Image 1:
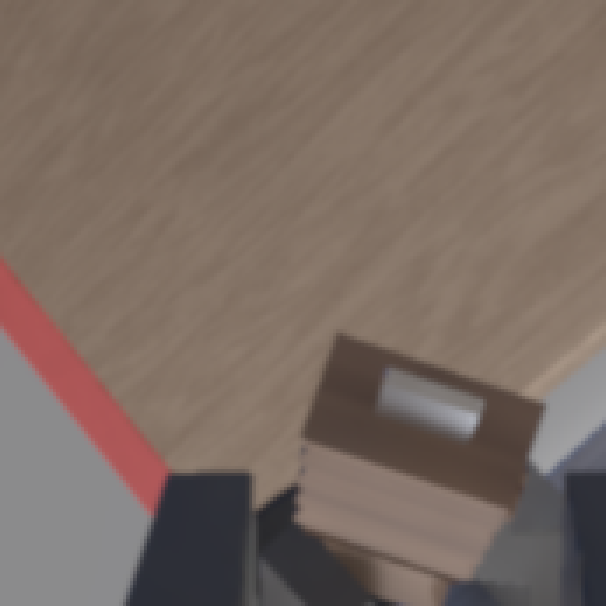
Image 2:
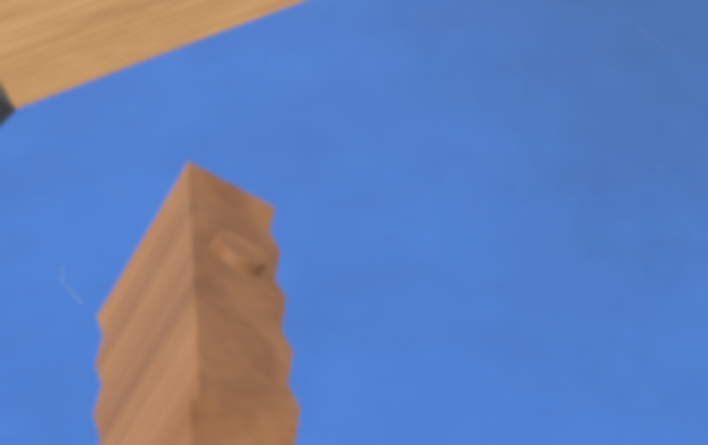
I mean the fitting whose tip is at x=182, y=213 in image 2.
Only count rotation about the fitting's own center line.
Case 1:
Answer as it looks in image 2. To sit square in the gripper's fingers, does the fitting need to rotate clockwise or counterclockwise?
Counterclockwise

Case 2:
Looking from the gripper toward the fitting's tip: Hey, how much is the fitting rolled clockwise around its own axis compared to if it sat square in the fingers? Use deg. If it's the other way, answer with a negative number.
29
